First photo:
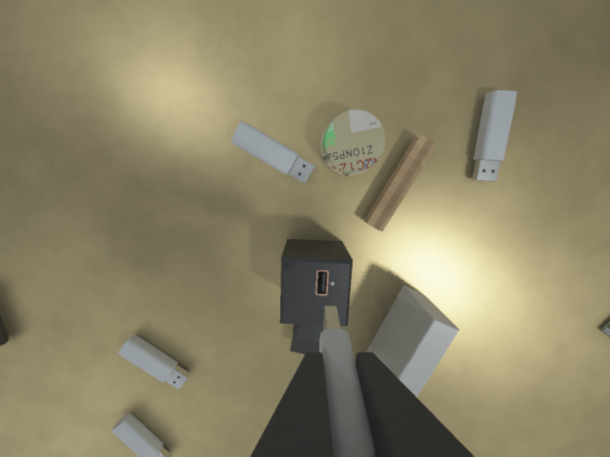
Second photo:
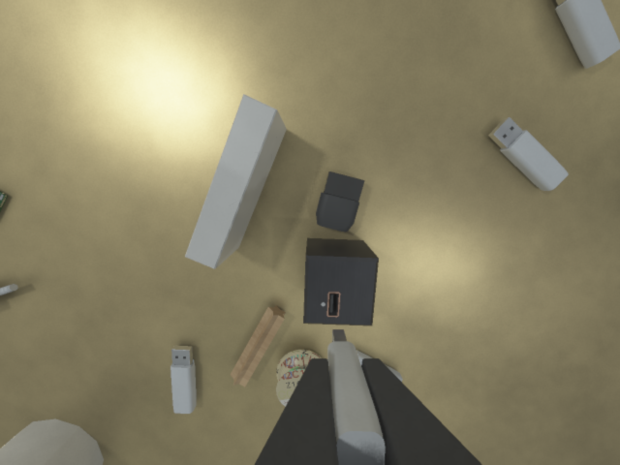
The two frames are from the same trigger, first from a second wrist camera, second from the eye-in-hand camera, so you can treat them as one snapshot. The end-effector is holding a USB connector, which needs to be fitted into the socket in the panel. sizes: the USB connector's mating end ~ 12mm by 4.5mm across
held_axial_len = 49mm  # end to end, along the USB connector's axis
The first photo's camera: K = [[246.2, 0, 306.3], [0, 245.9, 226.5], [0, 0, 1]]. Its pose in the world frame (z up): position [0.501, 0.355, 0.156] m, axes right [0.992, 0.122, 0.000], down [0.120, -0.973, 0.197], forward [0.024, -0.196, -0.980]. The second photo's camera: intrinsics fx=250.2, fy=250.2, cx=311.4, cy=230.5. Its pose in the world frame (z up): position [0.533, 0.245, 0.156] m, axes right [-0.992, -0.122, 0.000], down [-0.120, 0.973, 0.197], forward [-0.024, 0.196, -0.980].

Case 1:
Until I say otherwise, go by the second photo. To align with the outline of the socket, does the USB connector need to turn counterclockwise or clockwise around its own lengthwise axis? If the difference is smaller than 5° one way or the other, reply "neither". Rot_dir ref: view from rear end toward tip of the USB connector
neither

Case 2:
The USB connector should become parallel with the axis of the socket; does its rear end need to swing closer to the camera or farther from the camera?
Farther

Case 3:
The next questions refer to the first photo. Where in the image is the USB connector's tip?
x=329, y=318

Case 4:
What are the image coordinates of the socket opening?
x=322, y=282

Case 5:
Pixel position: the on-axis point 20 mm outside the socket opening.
x=325, y=302

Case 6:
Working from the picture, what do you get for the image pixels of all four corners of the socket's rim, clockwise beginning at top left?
x=317, y=271, x=327, y=271, x=326, y=294, x=316, y=294

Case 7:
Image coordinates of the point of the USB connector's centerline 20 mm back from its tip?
x=336, y=365

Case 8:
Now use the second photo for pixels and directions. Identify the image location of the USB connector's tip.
x=338, y=344

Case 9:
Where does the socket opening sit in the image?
x=333, y=304

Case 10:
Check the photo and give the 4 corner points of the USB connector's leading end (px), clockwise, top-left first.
x=332, y=329, x=344, y=329, x=344, y=360, x=332, y=360

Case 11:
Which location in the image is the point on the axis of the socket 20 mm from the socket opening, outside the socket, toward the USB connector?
x=337, y=327

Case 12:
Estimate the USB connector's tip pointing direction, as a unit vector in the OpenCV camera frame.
[0.02, -0.01, 1.00]

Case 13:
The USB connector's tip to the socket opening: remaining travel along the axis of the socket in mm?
31.7 mm

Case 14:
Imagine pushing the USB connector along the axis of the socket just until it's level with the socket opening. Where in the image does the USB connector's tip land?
x=331, y=304

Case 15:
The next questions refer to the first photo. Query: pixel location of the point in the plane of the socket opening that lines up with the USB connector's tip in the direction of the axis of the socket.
x=324, y=283
